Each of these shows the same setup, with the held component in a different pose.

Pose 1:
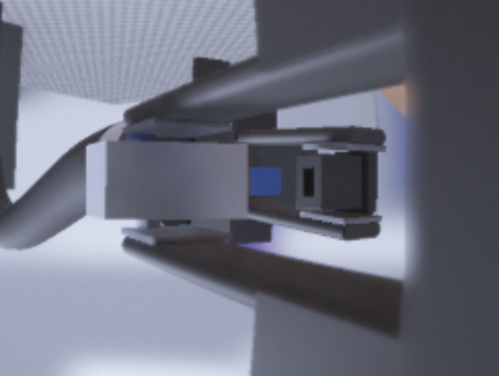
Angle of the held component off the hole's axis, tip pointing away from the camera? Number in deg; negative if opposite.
0
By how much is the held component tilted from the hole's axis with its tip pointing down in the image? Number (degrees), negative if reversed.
0
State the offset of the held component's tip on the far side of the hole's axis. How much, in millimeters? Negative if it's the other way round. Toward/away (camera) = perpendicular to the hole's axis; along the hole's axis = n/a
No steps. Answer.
0.0
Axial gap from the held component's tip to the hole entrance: 11.2 mm

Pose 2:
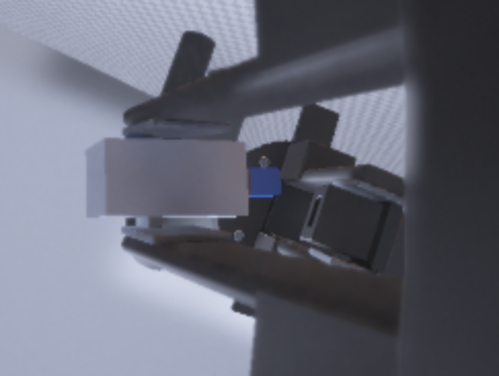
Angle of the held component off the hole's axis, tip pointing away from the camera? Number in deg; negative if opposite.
28
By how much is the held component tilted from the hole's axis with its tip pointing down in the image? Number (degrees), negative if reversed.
-16
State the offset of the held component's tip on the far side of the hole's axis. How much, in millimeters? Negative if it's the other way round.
1.9
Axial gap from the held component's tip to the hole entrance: 12.0 mm

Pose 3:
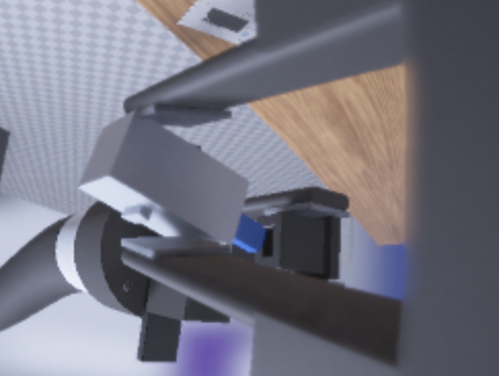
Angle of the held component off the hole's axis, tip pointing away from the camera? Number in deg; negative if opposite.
3
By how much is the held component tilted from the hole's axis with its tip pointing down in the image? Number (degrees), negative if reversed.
16
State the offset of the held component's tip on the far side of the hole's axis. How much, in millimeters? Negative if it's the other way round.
0.0
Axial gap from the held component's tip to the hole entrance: 2.8 mm

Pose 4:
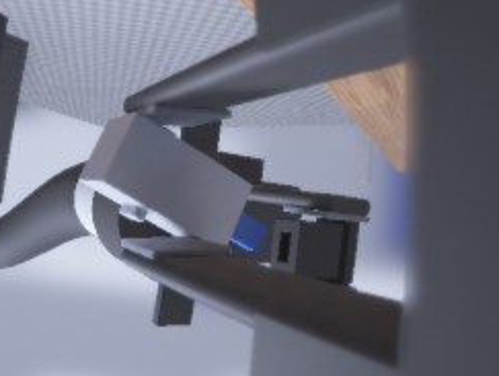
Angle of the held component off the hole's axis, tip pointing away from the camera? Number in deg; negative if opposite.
5
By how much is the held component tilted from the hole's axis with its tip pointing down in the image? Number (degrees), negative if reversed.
20
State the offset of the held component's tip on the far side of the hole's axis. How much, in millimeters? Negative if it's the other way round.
3.2
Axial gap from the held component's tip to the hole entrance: 6.3 mm

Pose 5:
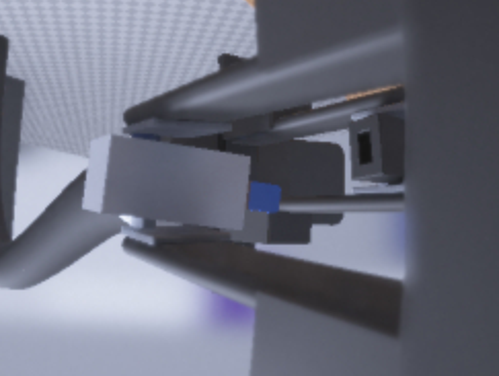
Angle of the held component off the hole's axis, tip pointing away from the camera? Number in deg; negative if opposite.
0
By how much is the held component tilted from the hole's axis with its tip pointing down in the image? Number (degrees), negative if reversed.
4
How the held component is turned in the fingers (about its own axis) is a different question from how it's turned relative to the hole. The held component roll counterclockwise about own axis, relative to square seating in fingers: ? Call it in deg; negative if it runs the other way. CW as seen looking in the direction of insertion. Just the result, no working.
0
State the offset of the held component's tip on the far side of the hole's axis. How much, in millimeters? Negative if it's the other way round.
17.9
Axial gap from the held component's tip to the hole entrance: 13.5 mm

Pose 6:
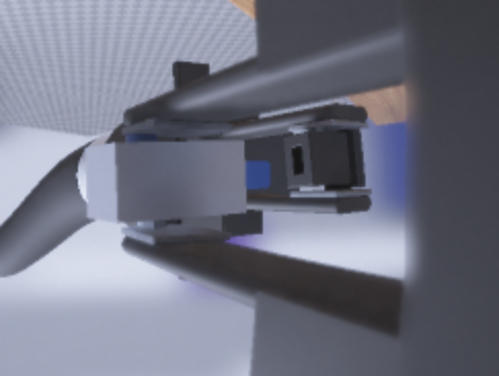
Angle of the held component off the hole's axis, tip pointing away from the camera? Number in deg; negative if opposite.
5
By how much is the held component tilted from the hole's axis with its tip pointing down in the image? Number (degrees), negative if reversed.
-1
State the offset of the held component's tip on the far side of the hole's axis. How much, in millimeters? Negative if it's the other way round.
0.4
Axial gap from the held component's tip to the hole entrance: 11.8 mm

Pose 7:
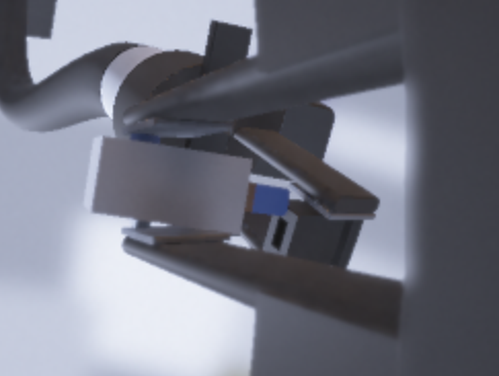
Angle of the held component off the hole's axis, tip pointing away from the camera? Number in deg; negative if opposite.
-5
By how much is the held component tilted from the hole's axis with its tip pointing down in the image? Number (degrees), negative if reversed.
5
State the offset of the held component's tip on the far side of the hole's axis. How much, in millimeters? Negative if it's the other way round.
-3.1
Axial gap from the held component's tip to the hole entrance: 0.5 mm
